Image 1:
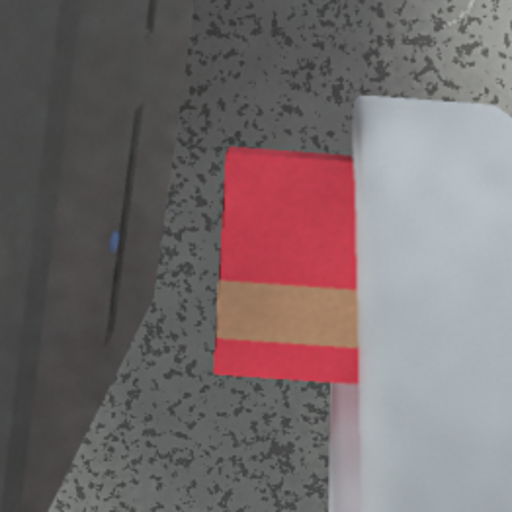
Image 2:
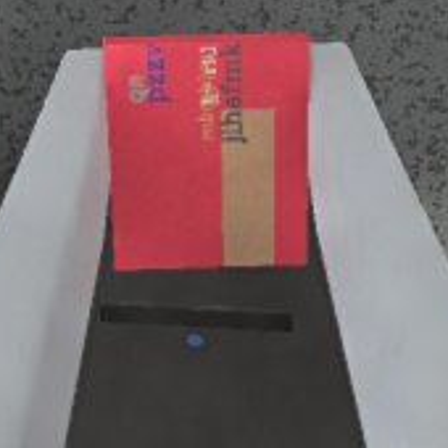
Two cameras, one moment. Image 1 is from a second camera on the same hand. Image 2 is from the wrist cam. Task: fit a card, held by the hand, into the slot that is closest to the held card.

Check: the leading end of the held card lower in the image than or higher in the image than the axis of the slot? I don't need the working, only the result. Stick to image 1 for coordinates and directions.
Lower
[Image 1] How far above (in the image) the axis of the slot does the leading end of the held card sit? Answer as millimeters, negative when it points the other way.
-2.2
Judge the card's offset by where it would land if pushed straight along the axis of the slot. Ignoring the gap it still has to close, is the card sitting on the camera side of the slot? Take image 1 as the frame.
Yes
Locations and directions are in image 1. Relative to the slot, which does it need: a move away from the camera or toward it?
away
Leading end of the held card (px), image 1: (220, 261)
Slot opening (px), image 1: (124, 224)
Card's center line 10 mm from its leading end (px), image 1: (317, 268)
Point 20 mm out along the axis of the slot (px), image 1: (312, 254)
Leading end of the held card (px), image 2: (211, 262)
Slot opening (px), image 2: (195, 315)
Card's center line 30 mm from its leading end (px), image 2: (207, 53)
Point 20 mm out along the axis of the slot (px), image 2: (205, 189)
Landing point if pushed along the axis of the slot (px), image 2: (205, 329)
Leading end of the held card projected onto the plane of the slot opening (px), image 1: (116, 245)
